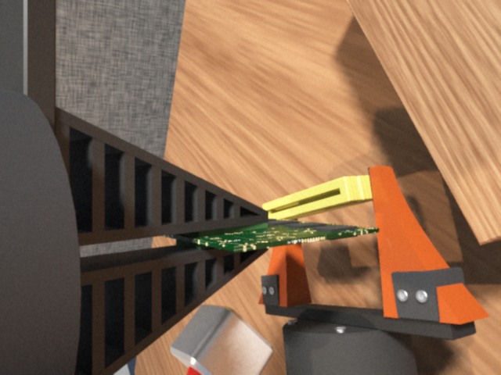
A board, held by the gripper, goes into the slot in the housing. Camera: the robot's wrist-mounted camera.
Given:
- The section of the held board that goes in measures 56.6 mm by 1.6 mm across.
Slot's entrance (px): [298, 203]
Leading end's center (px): [319, 224]
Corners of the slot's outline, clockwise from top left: [266, 210], [339, 187], [340, 194], [267, 215]
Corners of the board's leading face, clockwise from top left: [275, 218], [377, 227], [377, 232], [275, 221]
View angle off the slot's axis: 52 degrees
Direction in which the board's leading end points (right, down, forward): [0.77, 0.00, 0.64]
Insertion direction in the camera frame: [0.86, -0.06, 0.51]
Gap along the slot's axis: 5.2 mm
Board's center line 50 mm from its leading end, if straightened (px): [213, 239]
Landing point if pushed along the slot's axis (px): [328, 223]
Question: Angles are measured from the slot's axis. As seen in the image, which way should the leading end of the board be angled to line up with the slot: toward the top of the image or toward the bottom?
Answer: top
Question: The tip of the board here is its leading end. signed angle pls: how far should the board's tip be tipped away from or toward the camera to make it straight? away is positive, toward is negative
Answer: -9°
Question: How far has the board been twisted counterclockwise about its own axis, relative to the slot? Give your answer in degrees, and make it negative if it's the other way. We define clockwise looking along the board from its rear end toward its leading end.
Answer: -13
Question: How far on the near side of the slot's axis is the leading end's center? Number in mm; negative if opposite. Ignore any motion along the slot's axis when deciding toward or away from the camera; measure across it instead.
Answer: 19.3
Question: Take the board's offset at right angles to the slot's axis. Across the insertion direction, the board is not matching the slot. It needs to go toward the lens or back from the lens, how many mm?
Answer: Back from the lens, 19.3 mm.
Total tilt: 9 degrees
